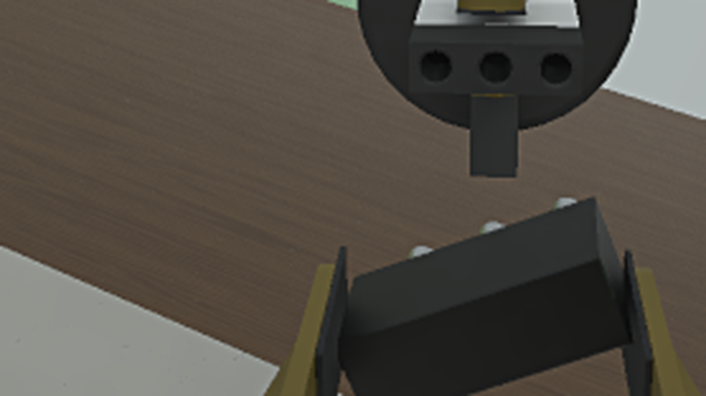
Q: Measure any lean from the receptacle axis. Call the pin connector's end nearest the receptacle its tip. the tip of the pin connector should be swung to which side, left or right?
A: left
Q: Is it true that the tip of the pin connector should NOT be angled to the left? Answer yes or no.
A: no
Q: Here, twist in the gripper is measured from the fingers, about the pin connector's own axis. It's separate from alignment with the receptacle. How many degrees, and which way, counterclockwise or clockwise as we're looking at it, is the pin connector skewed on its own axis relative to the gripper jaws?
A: 22 degrees counterclockwise
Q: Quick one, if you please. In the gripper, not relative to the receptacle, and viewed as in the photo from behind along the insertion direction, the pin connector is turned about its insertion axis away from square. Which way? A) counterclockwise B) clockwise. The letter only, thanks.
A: A
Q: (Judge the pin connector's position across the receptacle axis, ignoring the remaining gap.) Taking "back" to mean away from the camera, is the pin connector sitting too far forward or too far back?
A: too far back
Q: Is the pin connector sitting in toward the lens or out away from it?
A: out
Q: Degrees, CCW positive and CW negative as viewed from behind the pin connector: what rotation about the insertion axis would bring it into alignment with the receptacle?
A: -22°
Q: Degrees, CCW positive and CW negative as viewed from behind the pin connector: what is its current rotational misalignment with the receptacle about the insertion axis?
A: 22°
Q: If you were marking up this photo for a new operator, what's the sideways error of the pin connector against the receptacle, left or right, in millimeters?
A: Right, 0.9 mm
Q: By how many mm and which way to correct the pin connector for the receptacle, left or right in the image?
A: 0.9 mm left
